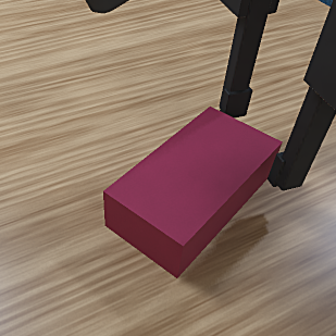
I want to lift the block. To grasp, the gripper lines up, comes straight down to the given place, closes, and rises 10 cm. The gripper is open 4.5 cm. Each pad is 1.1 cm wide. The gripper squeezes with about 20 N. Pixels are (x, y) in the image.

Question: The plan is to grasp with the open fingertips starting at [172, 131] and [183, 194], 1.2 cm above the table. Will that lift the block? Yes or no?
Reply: No
